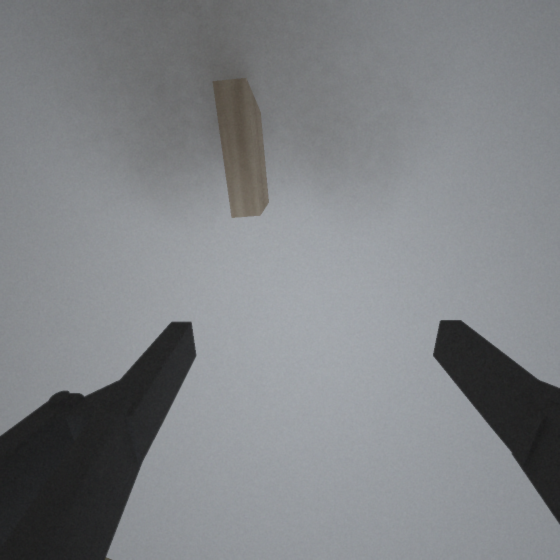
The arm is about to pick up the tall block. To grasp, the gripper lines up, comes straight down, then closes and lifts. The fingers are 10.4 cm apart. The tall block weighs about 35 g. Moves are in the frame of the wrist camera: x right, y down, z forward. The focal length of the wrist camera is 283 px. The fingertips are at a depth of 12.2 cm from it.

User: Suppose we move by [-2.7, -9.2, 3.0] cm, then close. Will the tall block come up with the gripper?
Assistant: Yes

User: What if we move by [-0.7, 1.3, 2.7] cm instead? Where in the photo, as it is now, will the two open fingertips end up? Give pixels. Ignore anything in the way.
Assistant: [197, 352] and [394, 352]

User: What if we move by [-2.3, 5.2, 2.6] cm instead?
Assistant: [165, 428] and [364, 429]

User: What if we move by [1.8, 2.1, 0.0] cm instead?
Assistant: [234, 387] and [477, 387]

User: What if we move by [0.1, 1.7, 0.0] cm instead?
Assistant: [195, 379] and [437, 379]

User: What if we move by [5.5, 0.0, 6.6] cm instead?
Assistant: [305, 318] and [463, 317]

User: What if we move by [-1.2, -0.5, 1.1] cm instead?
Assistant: [177, 324] and [398, 323]

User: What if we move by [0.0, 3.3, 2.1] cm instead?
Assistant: [206, 394] and [412, 395]

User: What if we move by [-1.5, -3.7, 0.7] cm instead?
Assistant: [165, 257] and [394, 254]
